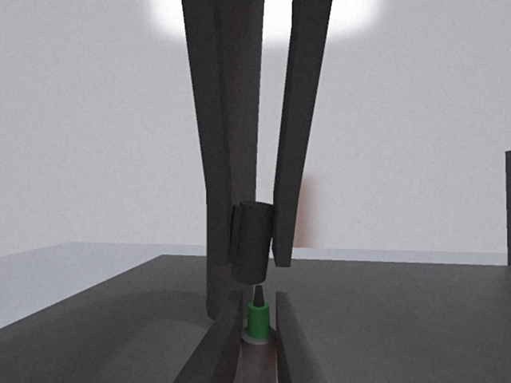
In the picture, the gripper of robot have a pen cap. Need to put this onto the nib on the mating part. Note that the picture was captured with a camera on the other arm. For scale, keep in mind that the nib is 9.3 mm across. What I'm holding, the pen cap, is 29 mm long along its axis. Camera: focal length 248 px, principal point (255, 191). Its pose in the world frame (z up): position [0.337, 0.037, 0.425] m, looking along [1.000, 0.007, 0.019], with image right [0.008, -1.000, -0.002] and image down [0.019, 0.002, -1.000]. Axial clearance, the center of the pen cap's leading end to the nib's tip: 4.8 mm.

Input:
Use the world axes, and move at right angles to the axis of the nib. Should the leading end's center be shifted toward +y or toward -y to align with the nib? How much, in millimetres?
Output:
-y, 4.1 mm
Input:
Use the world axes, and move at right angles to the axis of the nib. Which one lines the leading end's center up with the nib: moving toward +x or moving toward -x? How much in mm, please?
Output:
+x, 2.4 mm
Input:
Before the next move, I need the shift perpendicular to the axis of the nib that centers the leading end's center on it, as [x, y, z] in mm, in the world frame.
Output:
[2.4, -4.1, 0.0]
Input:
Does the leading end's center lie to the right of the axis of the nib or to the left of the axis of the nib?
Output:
left
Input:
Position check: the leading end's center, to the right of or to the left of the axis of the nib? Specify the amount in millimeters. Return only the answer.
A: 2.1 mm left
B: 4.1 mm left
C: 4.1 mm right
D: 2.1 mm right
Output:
B
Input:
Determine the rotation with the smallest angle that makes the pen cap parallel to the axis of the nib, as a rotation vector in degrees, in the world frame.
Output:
[-7, 5, 0]
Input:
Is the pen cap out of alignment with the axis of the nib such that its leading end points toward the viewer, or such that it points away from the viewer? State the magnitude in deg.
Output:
away, 5°
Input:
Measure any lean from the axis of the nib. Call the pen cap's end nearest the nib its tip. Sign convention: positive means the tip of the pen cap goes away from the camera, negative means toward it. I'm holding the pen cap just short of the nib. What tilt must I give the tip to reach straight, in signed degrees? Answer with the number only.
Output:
-5
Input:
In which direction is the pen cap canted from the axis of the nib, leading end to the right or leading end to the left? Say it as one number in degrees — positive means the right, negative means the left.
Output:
-7
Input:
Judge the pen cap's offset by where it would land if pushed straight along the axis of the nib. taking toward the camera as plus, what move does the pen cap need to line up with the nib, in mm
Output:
-2.4 mm
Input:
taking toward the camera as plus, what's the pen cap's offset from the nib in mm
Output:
+2.4 mm
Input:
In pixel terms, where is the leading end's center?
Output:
(248, 276)
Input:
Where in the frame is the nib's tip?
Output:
(258, 286)
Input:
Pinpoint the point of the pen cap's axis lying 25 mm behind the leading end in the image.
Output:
(256, 213)
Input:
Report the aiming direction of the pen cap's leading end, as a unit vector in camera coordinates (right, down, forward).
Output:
[-0.13, 0.99, 0.10]
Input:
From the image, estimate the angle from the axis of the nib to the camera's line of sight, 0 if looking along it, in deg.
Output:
69°
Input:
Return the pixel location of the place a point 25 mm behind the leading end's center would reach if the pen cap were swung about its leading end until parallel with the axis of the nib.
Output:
(248, 212)
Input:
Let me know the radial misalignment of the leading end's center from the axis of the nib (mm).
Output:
4.8 mm
